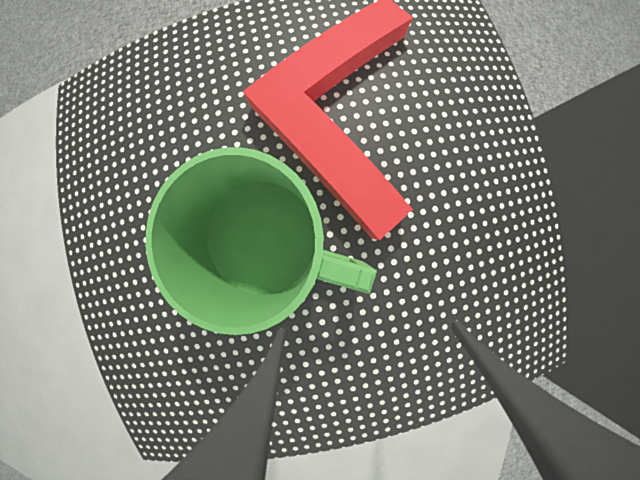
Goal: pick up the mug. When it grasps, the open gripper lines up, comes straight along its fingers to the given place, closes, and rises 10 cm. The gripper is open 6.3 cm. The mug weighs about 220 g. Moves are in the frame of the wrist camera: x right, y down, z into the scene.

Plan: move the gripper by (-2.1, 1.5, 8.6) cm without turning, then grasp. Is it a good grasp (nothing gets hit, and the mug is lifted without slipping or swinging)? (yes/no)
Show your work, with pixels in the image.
Open fingertips: (268, 314) and (364, 313)
Their height above the table: 2.2 cm
Way in: clear.
Between the pads: nothing. They close 0.6 cm to the side of it.
Answer: no

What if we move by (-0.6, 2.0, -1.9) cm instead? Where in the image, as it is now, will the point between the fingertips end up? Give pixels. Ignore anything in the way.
(359, 405)

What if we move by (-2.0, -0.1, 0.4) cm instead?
(316, 325)

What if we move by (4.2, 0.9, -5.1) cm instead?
(554, 402)

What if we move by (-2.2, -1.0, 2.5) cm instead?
(312, 292)
